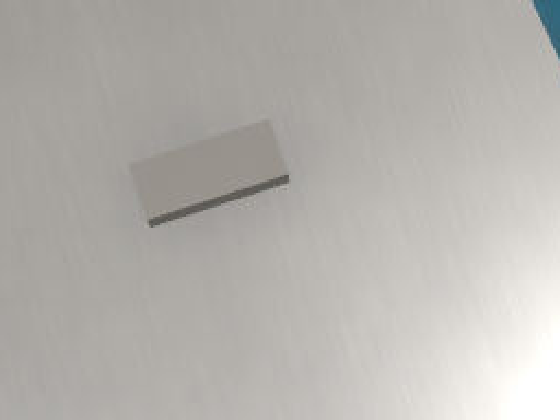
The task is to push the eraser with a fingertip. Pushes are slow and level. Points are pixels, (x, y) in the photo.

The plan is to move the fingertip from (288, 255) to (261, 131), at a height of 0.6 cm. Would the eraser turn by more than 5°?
Yes
